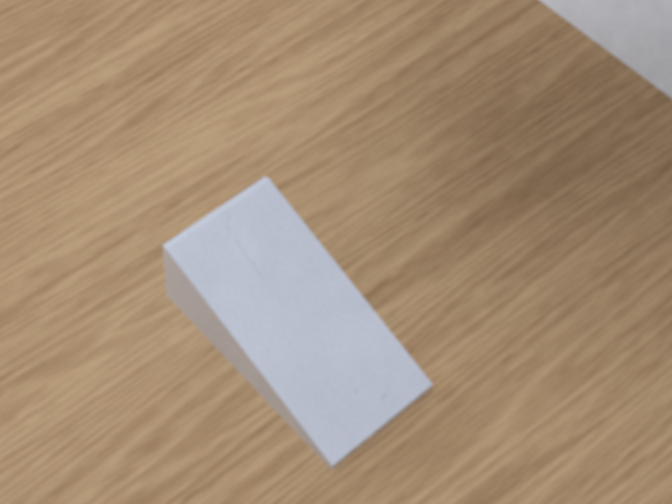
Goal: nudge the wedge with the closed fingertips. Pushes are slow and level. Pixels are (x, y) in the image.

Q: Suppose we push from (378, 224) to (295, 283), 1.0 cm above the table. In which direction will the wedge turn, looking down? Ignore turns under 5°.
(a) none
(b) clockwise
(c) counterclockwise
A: a
